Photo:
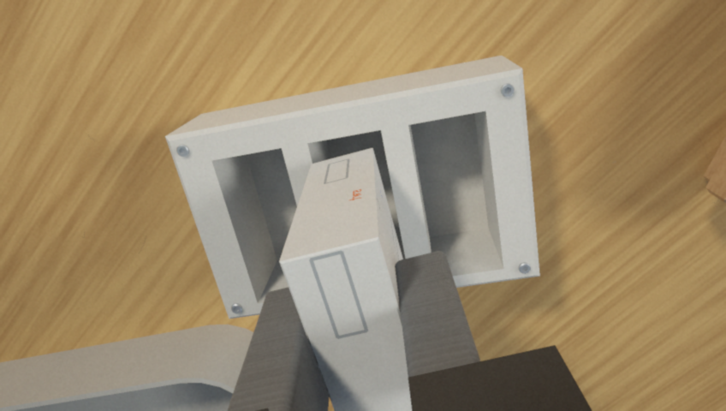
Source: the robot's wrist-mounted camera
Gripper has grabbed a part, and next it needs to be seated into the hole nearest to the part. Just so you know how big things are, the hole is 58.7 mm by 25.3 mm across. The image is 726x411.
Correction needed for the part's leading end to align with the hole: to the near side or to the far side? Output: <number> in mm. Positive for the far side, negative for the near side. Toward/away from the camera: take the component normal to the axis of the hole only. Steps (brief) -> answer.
Leading end at [363, 228], hole at [361, 216]
Gap along the axis ≈ 2.4 mm
Pushed straight in, it lands at [363, 225]
Its miss has a component of 8.8 px to the far side
Scale that way ≈ 2.56 px/mm
Offset = 8.8 / 2.56 = 3.4 mm
So: -3.4
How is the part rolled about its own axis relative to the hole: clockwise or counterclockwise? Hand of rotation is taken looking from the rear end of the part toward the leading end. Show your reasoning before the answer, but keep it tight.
Across its leading end, its midline runs from [335, 235] to [391, 221]
Matched to the hole, that would run from [335, 233] to [391, 223]
So it's rolled about 4° counterclockwise
So: Counterclockwise
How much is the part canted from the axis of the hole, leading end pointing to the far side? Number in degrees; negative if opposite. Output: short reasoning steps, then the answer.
Leading end at [363, 228]
50 mm back along its center line: [363, 303]
If it were straight, that would be at [351, 307]
The difference has a component of 5.2 px to the near side
At about 3.21 px/mm, that's 5.2 / 3.21 = 1.6 mm
Its rear end leans asin(1.6 / 50) = 2° that way, so its leading end points to the far side
So: 2
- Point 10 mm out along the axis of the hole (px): [359, 227]
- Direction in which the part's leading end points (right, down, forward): [0.00, -0.37, 0.93]
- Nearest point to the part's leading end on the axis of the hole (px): [360, 218]
